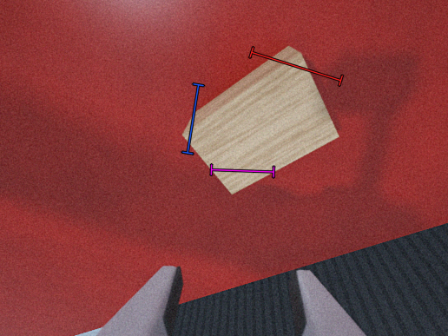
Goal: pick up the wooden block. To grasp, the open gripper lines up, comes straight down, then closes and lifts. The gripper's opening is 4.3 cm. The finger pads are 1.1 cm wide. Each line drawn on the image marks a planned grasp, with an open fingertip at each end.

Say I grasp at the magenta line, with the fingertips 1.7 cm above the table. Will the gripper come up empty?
Yes.
